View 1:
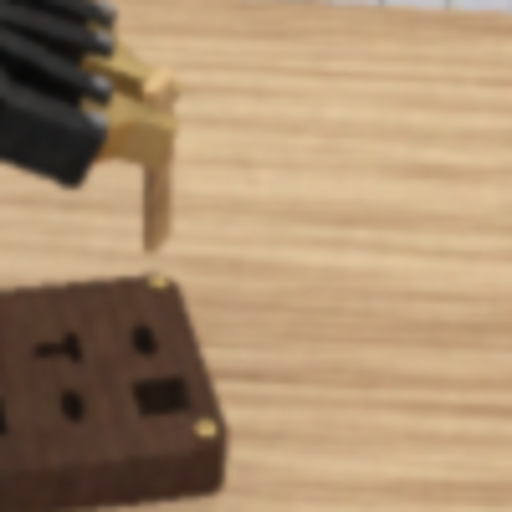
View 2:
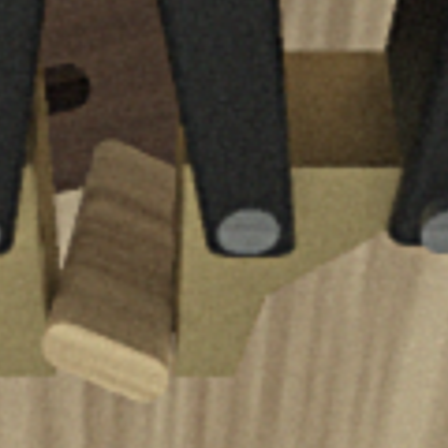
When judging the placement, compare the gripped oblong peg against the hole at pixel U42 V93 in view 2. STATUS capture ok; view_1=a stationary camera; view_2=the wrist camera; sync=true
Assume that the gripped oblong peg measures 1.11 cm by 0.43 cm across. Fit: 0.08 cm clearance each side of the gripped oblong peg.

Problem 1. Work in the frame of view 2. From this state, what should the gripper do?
Roll the gripped oblong peg 37° counterclockwise, as seen from its back end. Move the gripped oblong peg 13 mm left. Then slide it straight in.

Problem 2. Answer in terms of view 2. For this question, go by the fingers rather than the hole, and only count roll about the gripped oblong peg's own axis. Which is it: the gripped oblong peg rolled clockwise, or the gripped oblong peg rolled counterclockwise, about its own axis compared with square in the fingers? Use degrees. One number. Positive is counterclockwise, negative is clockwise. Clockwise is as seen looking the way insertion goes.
-24
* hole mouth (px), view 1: (143, 339)
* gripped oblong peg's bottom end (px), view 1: (157, 240)
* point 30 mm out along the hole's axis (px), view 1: (146, 242)
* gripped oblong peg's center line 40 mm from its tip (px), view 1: (158, 107)
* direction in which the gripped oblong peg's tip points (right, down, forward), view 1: [-0.04, 0.78, 0.62]
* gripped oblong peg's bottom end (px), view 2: (138, 171)
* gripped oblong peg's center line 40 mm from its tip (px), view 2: (112, 321)
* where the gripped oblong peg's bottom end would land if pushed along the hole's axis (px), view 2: (143, 113)
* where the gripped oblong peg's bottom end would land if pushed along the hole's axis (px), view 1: (154, 307)
